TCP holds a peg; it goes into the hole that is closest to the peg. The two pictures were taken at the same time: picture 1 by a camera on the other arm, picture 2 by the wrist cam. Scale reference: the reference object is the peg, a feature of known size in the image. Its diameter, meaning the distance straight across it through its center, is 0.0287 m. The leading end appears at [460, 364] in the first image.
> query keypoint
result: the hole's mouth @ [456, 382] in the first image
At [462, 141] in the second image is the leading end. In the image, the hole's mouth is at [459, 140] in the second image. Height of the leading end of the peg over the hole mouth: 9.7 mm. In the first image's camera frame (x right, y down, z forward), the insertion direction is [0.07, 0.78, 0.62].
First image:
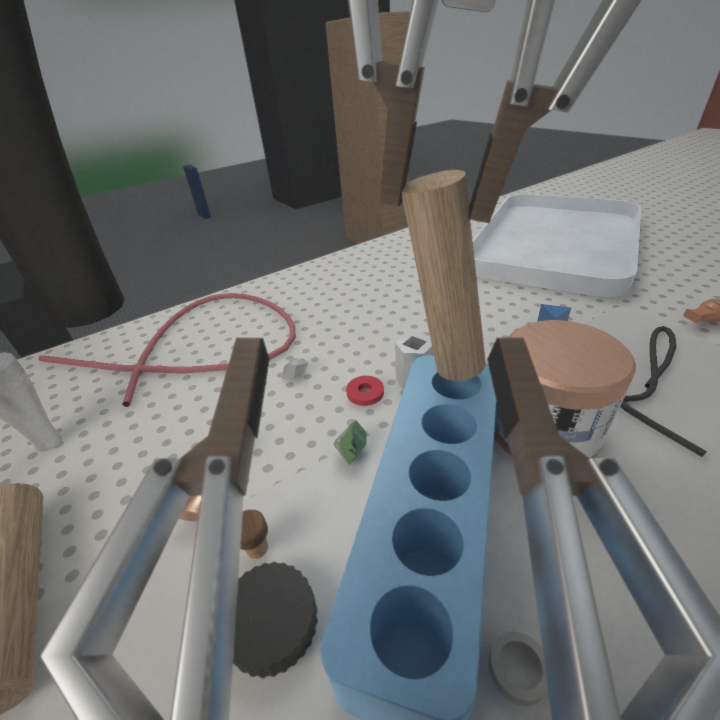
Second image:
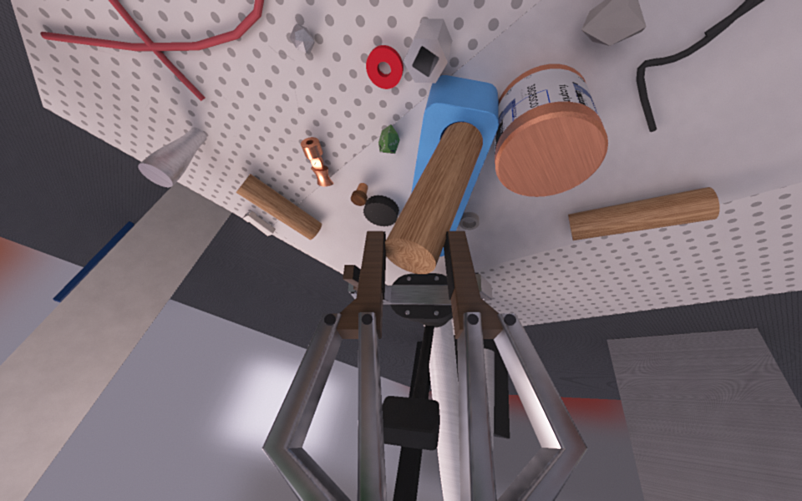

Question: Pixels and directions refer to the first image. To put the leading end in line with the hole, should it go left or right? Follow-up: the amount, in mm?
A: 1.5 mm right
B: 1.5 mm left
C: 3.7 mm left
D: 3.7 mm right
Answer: B

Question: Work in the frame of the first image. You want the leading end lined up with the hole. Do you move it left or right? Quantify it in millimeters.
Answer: Left, 1.5 mm

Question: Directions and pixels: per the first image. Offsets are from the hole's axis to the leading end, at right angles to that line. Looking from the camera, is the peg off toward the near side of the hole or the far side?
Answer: Far side
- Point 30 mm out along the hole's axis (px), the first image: [460, 341]
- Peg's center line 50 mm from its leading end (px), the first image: [449, 290]
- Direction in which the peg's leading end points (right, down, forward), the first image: [0.27, 0.78, 0.57]
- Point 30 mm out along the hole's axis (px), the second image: [456, 166]
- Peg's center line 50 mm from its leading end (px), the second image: [441, 187]
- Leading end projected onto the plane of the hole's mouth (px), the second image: [463, 133]
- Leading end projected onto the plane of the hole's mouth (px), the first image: [459, 377]
